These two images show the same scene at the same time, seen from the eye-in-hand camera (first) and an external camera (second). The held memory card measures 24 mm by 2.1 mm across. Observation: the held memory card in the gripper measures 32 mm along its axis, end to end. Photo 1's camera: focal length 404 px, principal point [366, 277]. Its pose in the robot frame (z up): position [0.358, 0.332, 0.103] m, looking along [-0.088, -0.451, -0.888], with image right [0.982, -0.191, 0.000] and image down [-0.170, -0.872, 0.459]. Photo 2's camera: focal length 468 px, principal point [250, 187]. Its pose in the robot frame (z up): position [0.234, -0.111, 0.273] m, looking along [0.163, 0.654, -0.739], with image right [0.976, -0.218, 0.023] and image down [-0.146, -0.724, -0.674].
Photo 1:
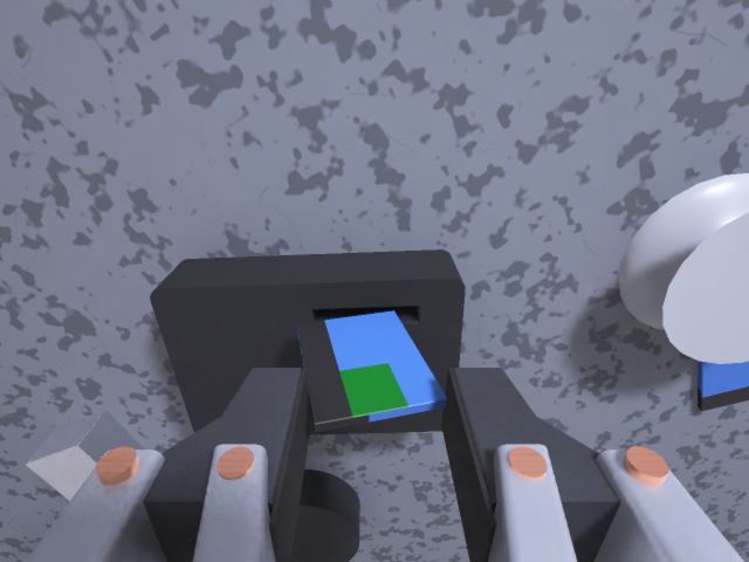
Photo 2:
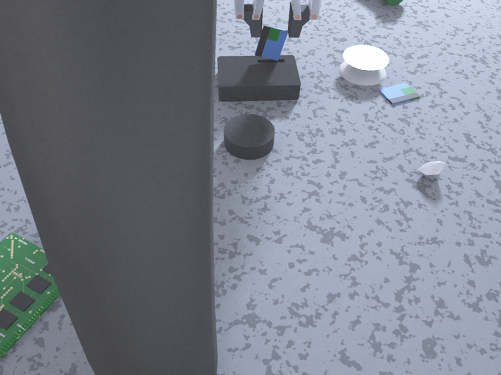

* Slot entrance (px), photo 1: [365, 316]
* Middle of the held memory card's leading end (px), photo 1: [346, 320]
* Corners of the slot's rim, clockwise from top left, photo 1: [312, 310], [418, 307], [417, 322], [313, 325]
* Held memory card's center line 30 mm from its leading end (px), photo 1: [380, 407]
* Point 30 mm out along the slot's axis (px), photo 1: [364, 405]
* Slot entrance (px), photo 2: [270, 60]
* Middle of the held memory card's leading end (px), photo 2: [266, 57]
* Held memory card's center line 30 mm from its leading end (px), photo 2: [275, 30]
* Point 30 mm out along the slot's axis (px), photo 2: [272, 33]
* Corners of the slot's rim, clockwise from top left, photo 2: [257, 59], [283, 59], [284, 61], [257, 62]
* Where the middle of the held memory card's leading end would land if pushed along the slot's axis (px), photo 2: [266, 60]
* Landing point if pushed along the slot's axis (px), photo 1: [347, 313]
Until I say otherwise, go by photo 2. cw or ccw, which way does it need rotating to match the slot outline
ccw
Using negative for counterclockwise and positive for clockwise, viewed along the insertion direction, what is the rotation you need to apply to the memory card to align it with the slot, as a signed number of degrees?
-2°
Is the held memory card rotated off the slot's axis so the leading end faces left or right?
Left
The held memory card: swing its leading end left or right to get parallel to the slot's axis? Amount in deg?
Right, 14°
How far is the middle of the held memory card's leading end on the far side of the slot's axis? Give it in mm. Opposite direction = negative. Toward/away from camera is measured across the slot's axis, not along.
0.5
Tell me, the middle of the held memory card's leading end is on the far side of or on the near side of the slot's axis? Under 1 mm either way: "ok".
ok
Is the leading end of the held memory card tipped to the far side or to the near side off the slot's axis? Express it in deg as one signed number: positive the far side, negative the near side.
-3
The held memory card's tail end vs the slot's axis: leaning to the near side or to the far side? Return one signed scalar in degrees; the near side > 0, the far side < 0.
-3
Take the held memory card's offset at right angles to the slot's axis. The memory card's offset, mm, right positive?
-4.6 mm
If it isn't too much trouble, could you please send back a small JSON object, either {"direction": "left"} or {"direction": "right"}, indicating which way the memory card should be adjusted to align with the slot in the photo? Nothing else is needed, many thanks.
{"direction": "right"}
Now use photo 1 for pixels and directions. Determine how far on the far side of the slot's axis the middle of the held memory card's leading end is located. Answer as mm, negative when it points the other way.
-0.7
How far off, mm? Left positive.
4.6 mm
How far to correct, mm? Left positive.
-4.6 mm
